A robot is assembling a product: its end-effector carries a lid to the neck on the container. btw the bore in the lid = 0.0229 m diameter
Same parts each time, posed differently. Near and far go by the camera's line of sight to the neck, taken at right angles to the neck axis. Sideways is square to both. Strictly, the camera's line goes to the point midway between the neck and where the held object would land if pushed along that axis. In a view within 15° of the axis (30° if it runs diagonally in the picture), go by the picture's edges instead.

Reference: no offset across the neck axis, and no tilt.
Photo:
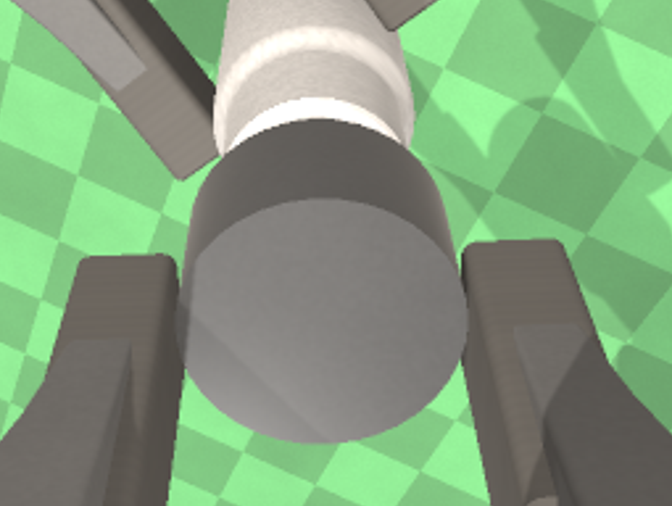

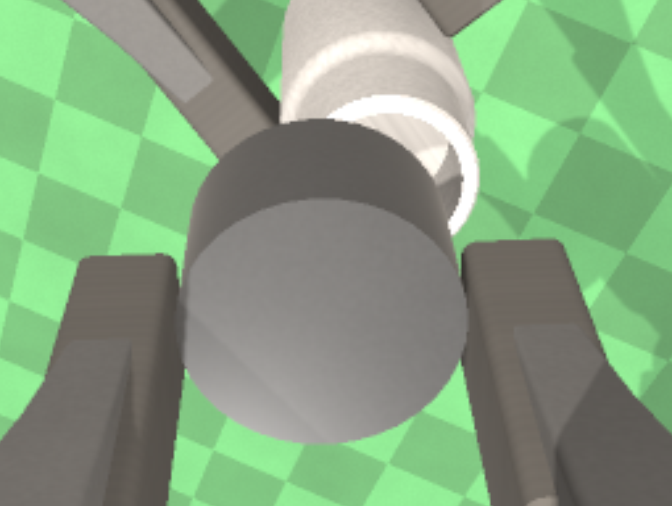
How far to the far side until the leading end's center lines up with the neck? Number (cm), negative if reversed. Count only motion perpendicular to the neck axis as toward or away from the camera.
0.21
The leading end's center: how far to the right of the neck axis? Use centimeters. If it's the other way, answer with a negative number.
-0.79
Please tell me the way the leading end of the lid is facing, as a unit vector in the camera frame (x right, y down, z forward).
[0.03, -0.53, 0.85]

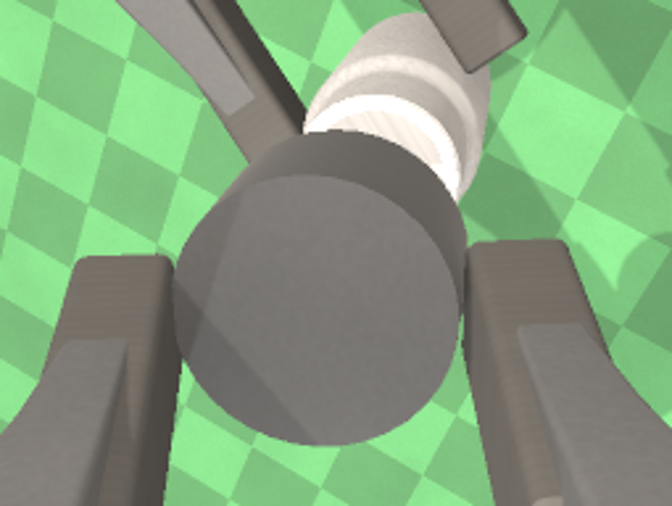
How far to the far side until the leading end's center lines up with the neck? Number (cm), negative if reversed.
-0.01
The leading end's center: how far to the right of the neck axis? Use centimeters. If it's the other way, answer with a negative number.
-0.02
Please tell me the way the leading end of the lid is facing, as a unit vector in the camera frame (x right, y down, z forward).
[0.22, -0.36, 0.91]

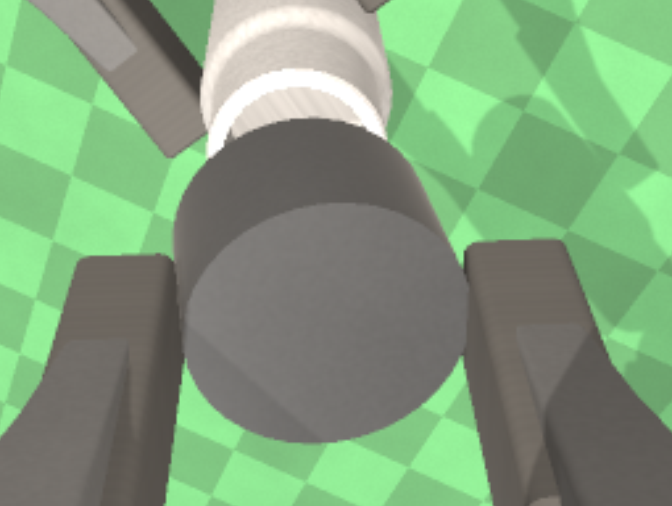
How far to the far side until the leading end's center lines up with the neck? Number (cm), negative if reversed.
0.01
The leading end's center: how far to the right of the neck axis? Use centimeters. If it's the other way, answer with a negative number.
0.02
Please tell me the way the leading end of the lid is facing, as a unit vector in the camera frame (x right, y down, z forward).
[-0.10, -0.55, 0.83]

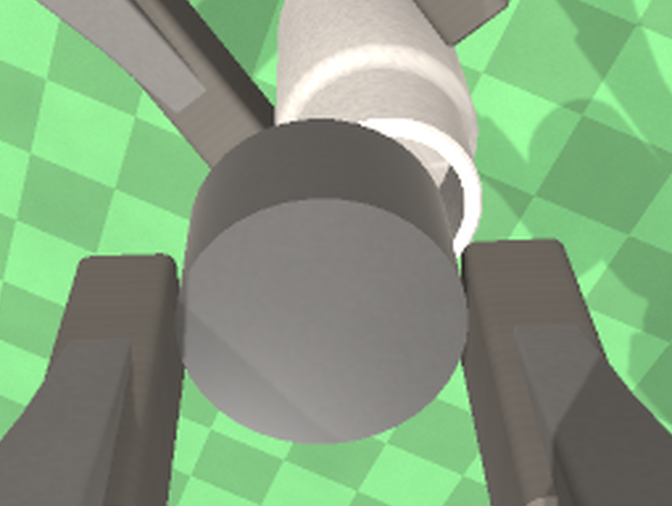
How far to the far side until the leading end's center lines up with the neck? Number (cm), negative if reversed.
0.27
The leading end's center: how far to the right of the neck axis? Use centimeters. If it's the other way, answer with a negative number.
-0.75
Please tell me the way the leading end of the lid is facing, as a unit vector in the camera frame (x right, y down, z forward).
[0.03, -0.53, 0.85]

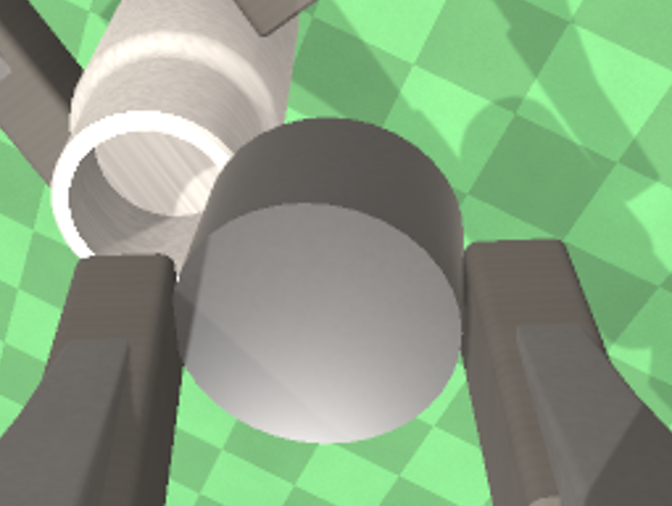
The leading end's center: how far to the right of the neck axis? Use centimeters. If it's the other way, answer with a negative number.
1.89
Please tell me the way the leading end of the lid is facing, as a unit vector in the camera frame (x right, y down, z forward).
[0.16, -0.55, 0.82]
